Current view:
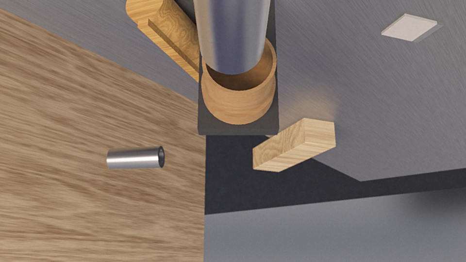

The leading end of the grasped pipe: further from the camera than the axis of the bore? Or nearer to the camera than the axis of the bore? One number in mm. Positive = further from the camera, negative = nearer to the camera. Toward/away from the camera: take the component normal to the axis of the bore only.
-2
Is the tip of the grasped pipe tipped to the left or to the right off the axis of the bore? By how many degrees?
0°
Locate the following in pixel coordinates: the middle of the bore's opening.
(239, 59)
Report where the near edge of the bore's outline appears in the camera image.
(238, 90)
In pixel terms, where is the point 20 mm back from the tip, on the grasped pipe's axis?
(231, 20)
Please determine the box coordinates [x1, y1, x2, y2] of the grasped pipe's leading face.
[200, 18, 263, 74]
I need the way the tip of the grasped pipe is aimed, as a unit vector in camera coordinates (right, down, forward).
[0.00, 0.33, 0.95]
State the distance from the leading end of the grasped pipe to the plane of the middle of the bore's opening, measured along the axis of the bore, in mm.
17 mm
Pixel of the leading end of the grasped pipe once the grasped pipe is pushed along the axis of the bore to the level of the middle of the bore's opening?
(231, 63)
